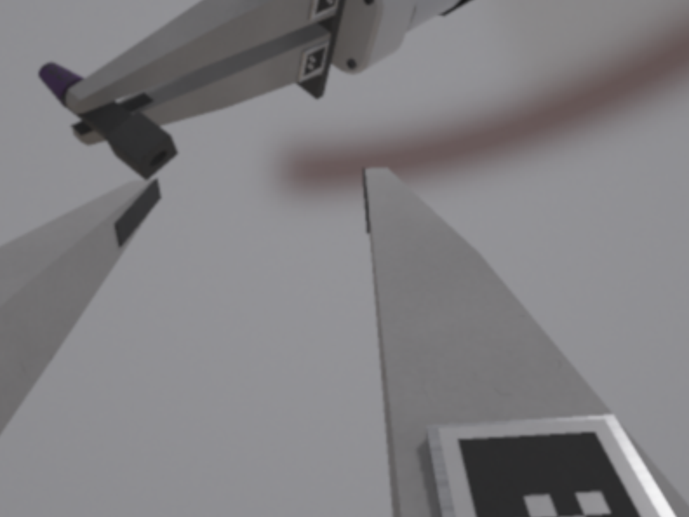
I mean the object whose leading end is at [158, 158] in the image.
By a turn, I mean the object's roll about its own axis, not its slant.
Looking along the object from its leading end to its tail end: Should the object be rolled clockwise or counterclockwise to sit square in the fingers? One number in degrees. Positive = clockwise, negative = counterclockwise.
14
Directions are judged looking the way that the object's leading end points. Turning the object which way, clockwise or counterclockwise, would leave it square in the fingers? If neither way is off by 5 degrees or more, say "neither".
Counterclockwise
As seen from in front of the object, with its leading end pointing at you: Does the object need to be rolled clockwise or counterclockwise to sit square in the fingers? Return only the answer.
Clockwise
